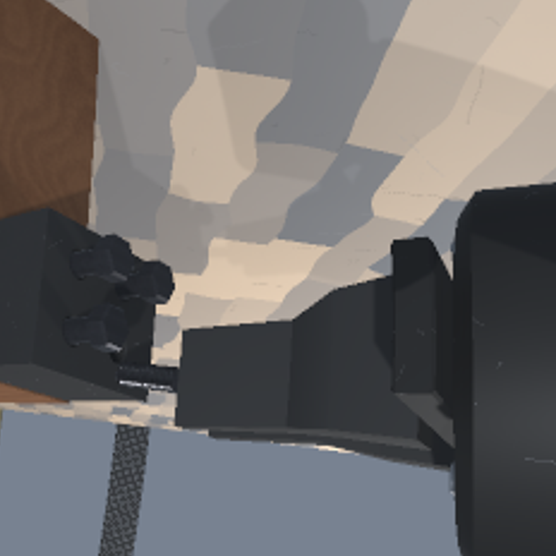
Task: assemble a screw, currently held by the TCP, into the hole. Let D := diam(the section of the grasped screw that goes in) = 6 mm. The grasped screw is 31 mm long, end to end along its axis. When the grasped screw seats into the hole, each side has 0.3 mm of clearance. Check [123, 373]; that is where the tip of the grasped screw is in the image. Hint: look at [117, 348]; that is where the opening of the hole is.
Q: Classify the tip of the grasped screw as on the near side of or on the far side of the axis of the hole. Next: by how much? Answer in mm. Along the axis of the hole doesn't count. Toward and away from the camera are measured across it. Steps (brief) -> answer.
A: Tip at [123, 373], hole at [117, 348]
Gap along the axis ≈ 4.7 mm
Pushed straight in, it lands at [107, 373]
Its miss has a component of 11.2 px to the near side
Scale that way ≈ 2.45 px/mm
Offset = 11.2 / 2.45 = 4.6 mm
So: 4.6 mm to the near side
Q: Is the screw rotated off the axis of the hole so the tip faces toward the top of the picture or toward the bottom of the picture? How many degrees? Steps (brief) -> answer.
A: Tip at [123, 373]
10 mm back along its center line: [158, 377]
If it were straight, that would be at [158, 372]
The difference has a component of 5.3 px toward the bottom of the picture
At about 4.45 px/mm, that's 5.3 / 4.45 = 1.2 mm
Its rear end leans asin(1.2 / 10) = 7° that way, so its tip points toward the top of the picture
So: 7 deg up
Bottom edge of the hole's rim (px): [118, 362]
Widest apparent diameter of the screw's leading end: 25 px
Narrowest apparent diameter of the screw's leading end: 14 px
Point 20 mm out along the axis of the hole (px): [187, 345]
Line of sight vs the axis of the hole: 54 deg
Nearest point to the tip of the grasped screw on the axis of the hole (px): [133, 348]
